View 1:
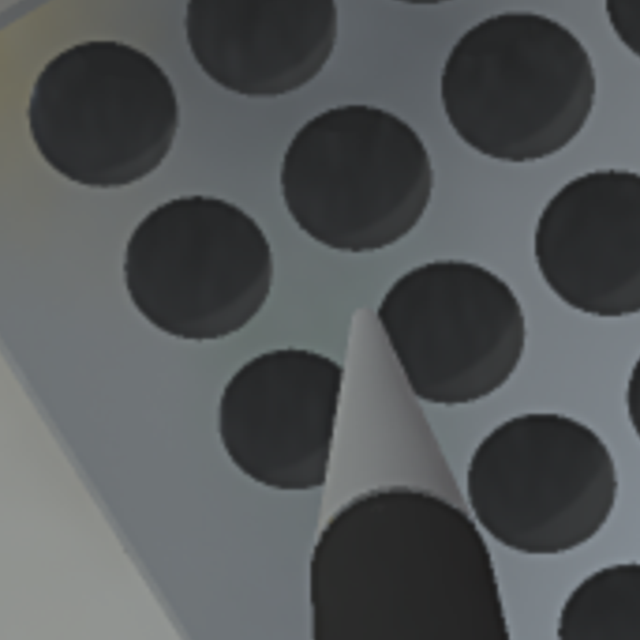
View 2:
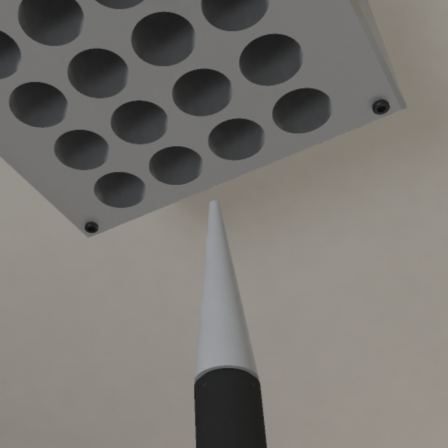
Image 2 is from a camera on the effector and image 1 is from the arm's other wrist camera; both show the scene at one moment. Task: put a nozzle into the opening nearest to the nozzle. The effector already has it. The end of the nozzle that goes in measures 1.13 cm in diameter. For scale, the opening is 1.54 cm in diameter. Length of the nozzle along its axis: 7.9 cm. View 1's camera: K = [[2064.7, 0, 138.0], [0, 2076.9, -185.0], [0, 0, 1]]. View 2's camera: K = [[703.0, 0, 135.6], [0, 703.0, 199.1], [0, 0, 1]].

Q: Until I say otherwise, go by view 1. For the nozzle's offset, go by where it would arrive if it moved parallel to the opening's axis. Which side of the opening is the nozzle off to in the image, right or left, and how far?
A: Left, 1.0 mm
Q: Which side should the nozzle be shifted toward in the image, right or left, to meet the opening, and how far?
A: Right, 1.0 mm
